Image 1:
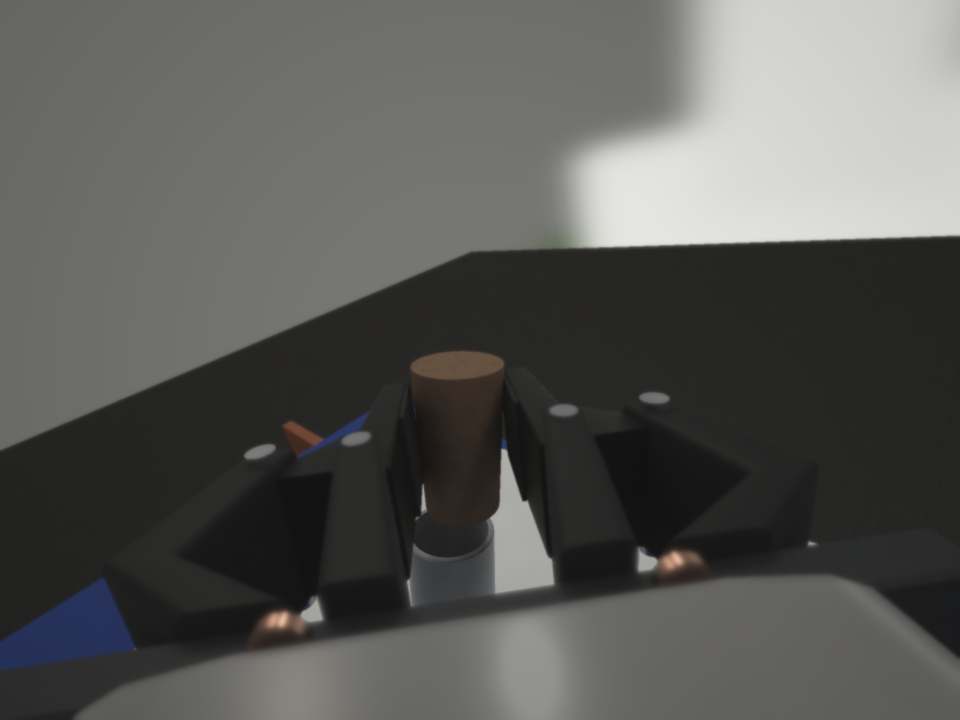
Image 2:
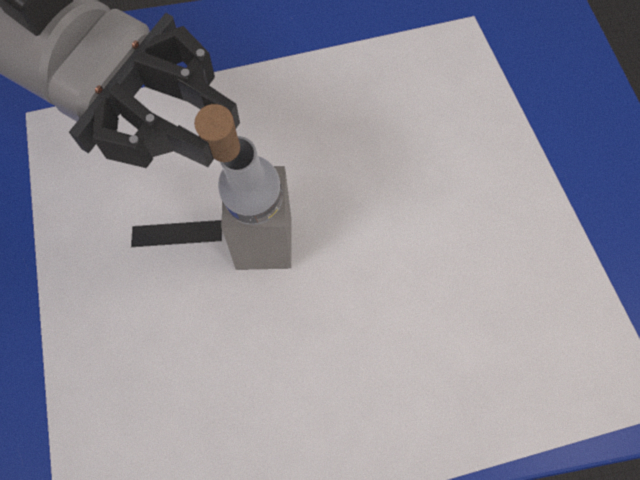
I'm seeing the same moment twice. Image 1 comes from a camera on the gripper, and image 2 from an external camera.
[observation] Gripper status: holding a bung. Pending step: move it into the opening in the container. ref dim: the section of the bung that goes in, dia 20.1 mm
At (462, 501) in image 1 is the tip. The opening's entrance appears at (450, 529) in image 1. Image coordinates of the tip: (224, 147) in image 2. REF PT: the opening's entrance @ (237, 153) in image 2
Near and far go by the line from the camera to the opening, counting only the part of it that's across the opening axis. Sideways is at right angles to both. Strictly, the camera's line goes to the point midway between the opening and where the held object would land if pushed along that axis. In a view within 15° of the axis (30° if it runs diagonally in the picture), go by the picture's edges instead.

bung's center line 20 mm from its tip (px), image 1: (459, 429)
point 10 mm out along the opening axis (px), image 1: (448, 497)
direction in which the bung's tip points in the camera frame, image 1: [0.03, 0.96, 0.29]
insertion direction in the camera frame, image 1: [0.03, 0.96, 0.29]
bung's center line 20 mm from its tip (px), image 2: (218, 134)
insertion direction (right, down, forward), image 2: [0.01, 0.23, 0.97]
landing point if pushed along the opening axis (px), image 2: (227, 154)
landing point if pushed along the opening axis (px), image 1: (464, 540)
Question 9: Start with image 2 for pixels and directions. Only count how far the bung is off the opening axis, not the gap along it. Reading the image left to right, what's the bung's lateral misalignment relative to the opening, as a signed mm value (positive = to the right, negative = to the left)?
-5.8 mm
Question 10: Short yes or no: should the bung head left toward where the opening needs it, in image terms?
No
